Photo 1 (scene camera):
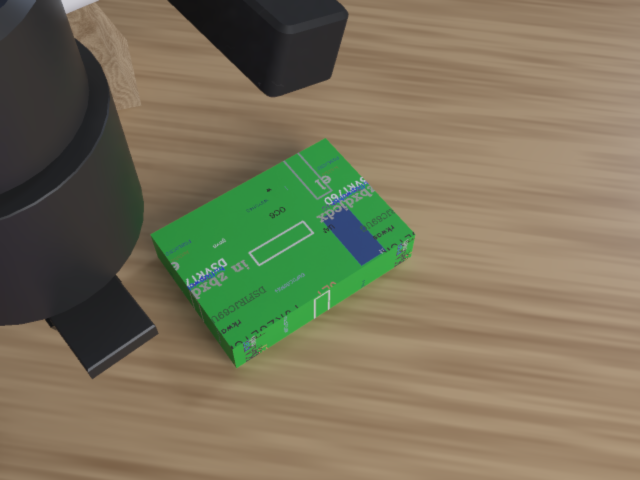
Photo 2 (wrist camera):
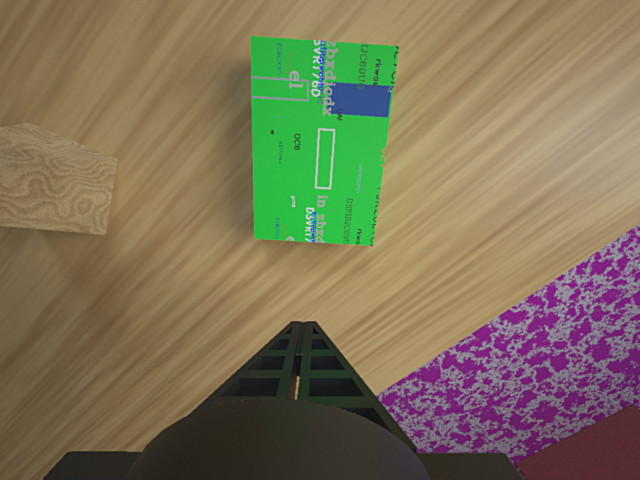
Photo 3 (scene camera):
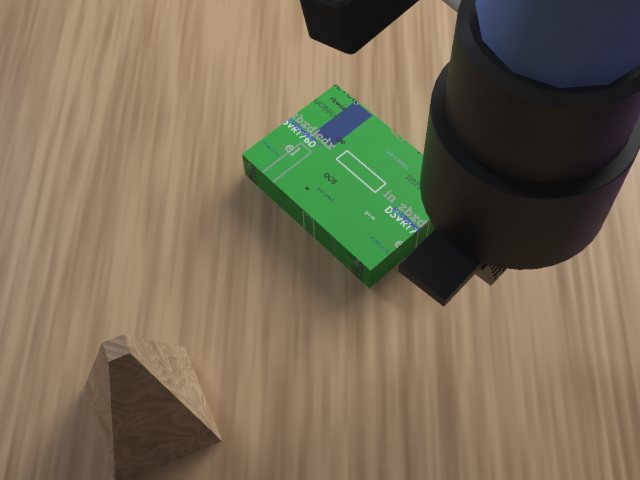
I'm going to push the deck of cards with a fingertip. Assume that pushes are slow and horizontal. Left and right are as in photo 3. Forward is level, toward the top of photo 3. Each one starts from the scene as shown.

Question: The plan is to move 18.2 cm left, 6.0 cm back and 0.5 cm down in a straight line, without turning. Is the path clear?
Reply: No.

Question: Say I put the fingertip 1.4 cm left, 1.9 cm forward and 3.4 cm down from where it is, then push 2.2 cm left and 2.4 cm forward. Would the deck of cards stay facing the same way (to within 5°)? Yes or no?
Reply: Yes

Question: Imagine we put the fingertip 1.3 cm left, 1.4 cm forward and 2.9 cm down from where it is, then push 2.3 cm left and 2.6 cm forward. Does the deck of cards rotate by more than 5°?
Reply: No.
